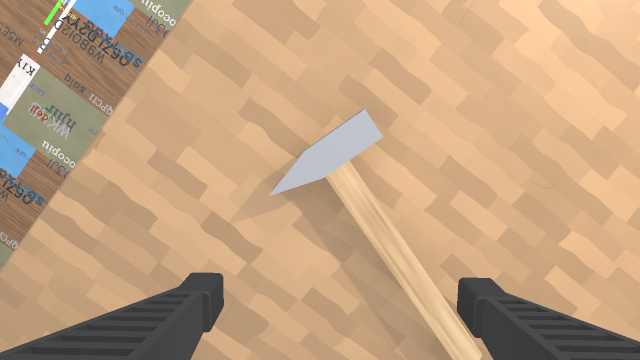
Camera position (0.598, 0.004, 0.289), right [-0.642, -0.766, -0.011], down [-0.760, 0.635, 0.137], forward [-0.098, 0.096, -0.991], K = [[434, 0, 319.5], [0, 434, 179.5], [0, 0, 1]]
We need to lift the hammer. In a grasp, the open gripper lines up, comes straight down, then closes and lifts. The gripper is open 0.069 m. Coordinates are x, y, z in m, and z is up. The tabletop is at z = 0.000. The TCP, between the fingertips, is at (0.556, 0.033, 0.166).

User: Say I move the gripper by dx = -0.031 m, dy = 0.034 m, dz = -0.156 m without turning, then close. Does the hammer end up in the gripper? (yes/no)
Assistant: no

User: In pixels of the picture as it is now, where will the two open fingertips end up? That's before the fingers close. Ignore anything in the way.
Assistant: (270, 264) and (373, 266)

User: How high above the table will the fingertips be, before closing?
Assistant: 0.010 m

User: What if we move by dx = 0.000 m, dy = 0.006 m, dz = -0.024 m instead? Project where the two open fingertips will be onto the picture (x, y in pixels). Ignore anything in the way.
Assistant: (227, 274) and (423, 278)

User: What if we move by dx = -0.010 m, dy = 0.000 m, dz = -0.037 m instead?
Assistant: (263, 273) and (444, 276)
